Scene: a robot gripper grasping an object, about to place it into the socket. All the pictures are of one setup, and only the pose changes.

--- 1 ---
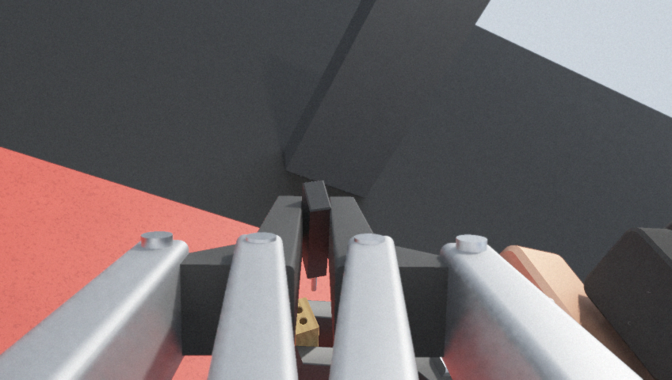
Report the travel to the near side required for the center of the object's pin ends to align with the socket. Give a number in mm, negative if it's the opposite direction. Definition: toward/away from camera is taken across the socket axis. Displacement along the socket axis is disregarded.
0.9

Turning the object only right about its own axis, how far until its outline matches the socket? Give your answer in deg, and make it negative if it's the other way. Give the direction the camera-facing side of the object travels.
8

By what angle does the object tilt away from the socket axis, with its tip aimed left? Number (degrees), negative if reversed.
1

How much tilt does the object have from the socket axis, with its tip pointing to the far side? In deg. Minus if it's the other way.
3

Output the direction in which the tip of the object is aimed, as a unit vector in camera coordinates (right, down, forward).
[-0.06, 0.67, 0.74]

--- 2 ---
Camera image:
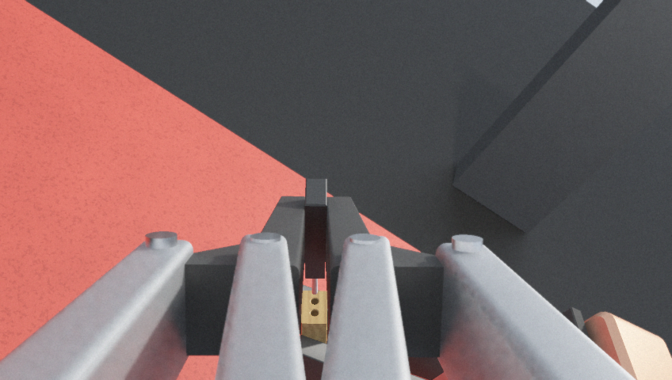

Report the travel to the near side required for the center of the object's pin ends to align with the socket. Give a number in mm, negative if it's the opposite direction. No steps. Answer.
0.0

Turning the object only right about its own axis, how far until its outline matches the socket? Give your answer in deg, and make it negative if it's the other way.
0

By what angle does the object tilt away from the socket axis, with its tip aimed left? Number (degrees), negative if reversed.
0

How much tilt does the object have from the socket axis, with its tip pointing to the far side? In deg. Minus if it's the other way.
0

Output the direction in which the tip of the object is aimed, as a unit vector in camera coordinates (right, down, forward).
[-0.03, 0.71, 0.70]
